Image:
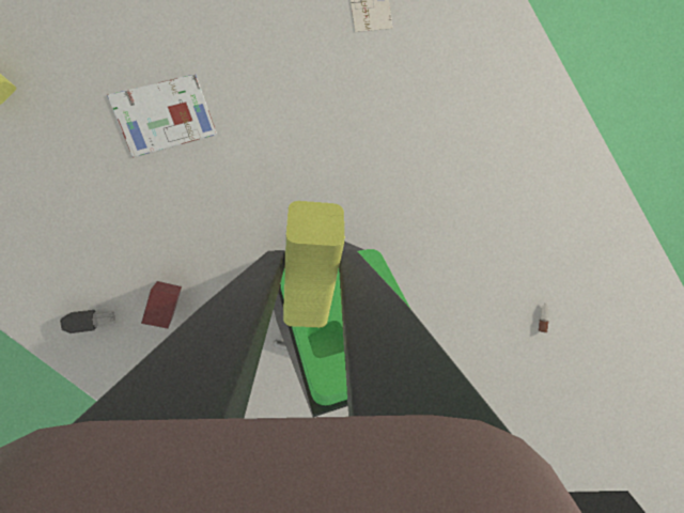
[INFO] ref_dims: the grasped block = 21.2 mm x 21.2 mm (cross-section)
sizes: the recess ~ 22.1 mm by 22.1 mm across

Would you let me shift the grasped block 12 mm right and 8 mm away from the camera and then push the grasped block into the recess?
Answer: Not yet. Tilt the grasped block's tail end 4 degrees left and 4 degrees away from the camera, pivoting on its tip. Twist it 17 degrees counterclockwise, as seen from its tail end. Then make that move, and slide it straight in.

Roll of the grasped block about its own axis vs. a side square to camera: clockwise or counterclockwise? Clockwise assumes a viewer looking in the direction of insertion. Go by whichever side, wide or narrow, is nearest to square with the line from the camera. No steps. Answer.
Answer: Counterclockwise
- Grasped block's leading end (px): x=306, y=307
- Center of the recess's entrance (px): x=327, y=338
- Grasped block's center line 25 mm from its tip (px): x=309, y=279
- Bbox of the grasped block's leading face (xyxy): [283, 288, 327, 327]
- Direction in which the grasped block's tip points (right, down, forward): [-0.12, 0.61, 0.78]
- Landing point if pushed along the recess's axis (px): x=307, y=351
